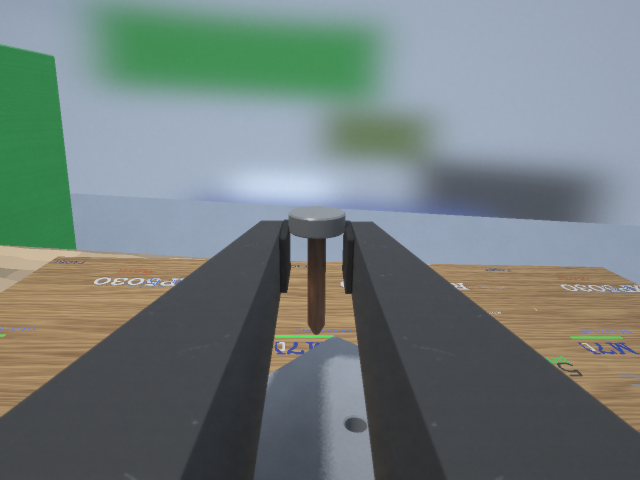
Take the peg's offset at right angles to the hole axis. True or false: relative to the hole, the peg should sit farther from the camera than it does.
False
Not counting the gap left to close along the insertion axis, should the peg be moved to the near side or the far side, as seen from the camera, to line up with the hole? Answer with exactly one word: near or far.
near
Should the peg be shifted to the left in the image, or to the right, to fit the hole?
It should be shifted to the right.
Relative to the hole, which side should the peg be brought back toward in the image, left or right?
Right
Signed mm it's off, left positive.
14 mm
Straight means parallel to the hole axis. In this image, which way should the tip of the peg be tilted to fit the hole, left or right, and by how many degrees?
Left, 2.3 degrees
